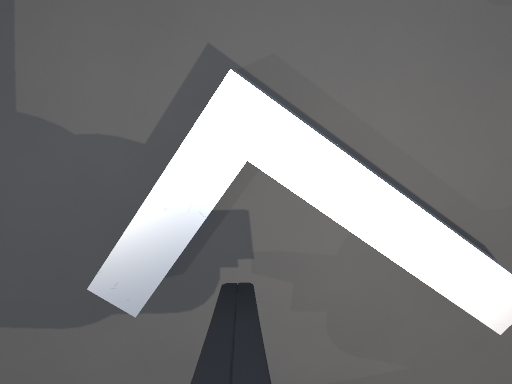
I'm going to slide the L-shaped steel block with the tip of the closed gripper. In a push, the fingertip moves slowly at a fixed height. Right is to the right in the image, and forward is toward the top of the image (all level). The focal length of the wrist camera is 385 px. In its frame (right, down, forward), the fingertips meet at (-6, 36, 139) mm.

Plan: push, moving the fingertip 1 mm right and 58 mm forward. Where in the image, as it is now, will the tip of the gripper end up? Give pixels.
(239, 129)

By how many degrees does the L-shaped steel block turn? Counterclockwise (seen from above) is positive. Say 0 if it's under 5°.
-15

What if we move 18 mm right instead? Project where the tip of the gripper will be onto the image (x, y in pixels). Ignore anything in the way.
(287, 291)
